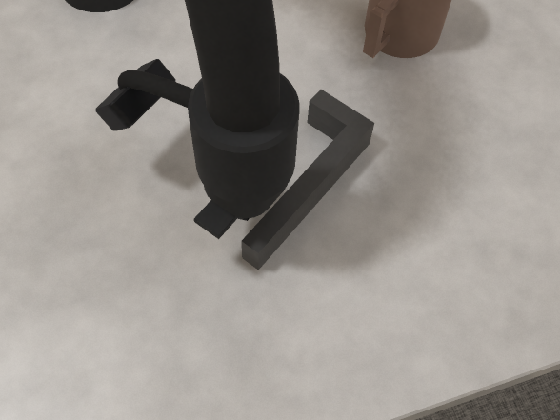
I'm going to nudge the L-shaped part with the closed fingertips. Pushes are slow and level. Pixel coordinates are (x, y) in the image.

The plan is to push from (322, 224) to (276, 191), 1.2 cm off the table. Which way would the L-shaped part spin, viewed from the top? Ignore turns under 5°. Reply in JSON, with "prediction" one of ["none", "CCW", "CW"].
{"prediction": "CW"}
